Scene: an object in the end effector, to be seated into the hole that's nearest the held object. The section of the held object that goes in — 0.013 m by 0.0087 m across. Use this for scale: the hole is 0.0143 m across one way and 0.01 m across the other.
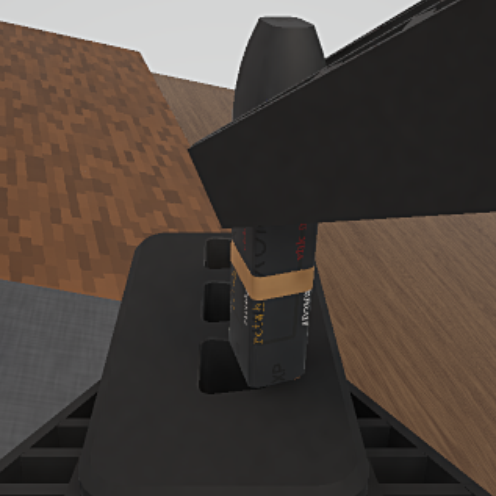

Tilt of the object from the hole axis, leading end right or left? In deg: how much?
Left, 1 degree
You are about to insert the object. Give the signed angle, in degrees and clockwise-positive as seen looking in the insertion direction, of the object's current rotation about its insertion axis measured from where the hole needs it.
-12°
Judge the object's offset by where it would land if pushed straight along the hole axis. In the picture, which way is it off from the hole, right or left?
right
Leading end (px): (266, 361)
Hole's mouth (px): (233, 363)
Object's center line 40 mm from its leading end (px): (283, 68)
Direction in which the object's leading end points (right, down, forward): [-0.01, 0.84, 0.54]
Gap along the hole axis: 1 mm
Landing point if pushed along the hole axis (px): (266, 364)
